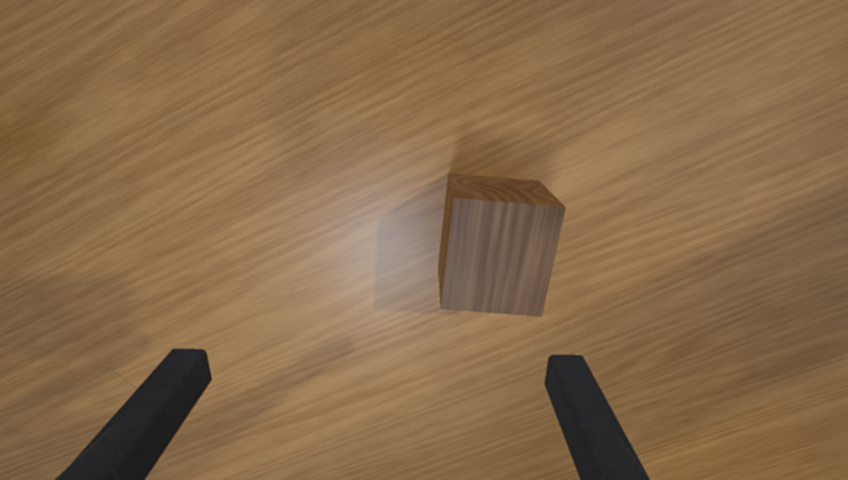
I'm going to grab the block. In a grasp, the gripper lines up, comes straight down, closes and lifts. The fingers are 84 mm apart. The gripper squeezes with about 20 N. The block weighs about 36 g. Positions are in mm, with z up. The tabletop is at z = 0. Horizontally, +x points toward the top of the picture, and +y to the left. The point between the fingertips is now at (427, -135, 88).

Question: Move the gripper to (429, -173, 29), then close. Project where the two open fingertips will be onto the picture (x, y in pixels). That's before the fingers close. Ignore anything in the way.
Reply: (382, 259) and (606, 263)

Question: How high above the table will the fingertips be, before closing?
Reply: 29 mm

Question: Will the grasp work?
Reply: Yes.

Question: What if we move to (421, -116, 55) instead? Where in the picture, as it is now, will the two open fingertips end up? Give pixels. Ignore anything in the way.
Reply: (201, 314) and (457, 318)
